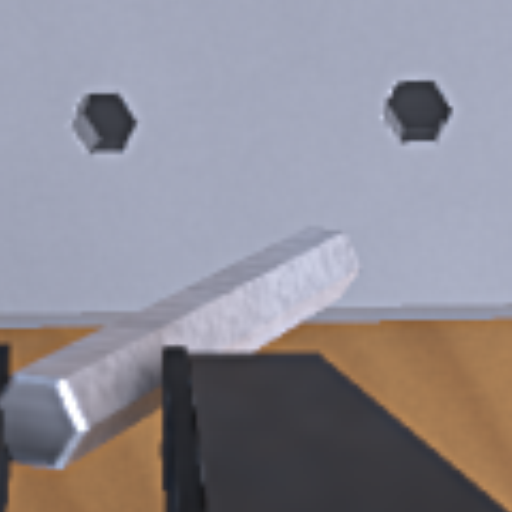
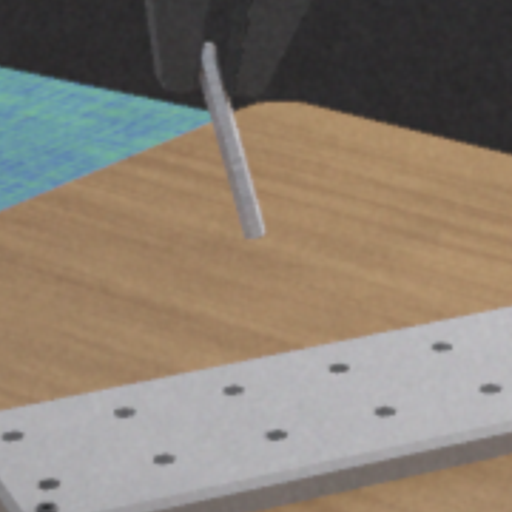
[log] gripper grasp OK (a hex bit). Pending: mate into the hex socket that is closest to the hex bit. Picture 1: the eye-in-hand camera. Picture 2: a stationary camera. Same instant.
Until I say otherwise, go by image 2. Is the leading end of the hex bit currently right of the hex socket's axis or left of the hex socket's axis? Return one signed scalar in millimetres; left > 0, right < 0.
2

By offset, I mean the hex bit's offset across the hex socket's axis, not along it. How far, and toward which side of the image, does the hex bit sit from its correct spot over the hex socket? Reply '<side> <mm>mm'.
left 2mm

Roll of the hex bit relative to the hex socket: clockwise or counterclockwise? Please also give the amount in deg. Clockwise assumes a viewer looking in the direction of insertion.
Clockwise, 5°

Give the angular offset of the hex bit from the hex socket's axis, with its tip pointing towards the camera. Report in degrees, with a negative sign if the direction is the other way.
1

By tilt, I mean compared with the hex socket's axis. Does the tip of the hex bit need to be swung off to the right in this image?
No.

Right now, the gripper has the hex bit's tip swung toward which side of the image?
Right

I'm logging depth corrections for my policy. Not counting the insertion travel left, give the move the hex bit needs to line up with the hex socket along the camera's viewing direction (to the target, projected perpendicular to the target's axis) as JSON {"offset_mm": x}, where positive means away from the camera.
{"offset_mm": 1}

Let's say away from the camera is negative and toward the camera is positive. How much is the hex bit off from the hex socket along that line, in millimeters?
+1 mm
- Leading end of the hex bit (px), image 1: (325, 261)
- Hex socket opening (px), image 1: (415, 112)
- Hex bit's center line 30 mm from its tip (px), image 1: (122, 374)
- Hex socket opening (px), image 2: (275, 434)
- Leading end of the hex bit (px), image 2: (255, 235)
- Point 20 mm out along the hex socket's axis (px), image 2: (272, 342)
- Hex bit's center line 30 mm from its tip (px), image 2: (214, 90)
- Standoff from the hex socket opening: 43 mm
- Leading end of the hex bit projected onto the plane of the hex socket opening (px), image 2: (263, 437)
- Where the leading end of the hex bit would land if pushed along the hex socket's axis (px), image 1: (379, 114)

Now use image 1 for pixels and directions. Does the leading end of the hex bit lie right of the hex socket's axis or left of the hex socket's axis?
Left

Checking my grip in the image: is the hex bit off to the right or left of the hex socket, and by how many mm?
Left, 3 mm
